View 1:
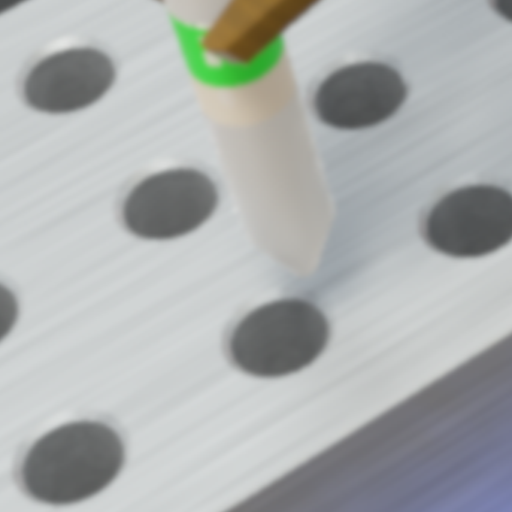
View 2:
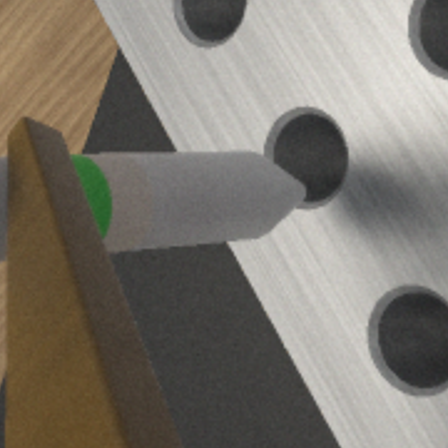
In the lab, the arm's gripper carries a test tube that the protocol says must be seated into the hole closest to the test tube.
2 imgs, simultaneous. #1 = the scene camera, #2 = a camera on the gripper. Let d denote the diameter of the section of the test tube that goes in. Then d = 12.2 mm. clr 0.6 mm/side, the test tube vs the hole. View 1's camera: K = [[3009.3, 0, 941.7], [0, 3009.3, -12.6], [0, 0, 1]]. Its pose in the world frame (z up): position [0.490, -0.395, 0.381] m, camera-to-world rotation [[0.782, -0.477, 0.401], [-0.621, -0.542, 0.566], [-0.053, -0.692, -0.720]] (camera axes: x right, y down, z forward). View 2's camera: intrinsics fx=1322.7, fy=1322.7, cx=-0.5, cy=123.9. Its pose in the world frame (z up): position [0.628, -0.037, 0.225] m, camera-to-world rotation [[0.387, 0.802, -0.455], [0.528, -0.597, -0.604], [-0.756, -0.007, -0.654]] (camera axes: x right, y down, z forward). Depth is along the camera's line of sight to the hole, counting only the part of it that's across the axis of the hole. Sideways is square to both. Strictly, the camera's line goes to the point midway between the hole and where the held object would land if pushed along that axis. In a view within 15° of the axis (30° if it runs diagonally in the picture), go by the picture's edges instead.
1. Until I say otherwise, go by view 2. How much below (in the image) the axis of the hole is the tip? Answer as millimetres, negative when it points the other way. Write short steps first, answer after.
Tip at (297, 192), hole at (304, 158)
Gap along the axis ≈ 7.8 mm
Pushed straight in, it lands at (330, 190)
Its miss has a component of 33.6 px down in the image
Scale that way ≈ 6.77 px/mm
Offset = 33.6 / 6.77 = 5.0 mm
Final answer: +5.0
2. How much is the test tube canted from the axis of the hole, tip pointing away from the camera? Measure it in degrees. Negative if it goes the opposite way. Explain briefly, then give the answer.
If it were straight, the test tube would be seen about 37° from end-on
It's seen about 37° from end-on
Its rear end leans 37 - 37 = 0°
Final answer: 0
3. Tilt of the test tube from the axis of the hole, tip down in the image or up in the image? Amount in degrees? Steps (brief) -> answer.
Tip at (297, 192)
50 mm back along its center line: (36, 206)
If it were straight, that would be at (39, 203)
The difference has a component of 3.1 px down in the image
At about 8.49 px/mm, that's 3.1 / 8.49 = 0.4 mm
Its rear end leans asin(0.4 / 50) = 0° that way
Final answer: 0°
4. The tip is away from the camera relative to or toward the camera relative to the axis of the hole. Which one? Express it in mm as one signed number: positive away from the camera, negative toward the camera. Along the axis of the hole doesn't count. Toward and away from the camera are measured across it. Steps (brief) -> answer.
View 2: tip at (297, 192), hole at (304, 158)
View 1: tip at (304, 268), hole at (278, 332)
Let g be the gap along the axis, d the offset away from view 2's camera, and s the offset downward in view 2
s ≈ 5.0 mm
In view 2 it looks 1.1 mm out along the axis: 0.59 g + 0.81 d - 0.02 s = 1.1
In view 1 it looks 6.9 mm out along the axis: 0.64 g - 0.73 d - 0.24 s = 6.9
Solving: g = 7.8 mm, d = -4.2 mm
Final answer: -4.2
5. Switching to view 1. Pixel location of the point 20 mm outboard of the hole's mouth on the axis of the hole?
(245, 238)
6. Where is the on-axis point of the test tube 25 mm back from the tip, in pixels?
(265, 147)
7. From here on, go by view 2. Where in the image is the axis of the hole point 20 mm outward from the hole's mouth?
(217, 159)
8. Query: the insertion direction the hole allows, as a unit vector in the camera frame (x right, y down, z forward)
[0.76, 0.01, 0.65]
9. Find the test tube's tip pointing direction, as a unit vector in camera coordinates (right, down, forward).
[0.76, 0.00, 0.65]
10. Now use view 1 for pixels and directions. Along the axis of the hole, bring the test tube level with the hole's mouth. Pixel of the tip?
(316, 304)
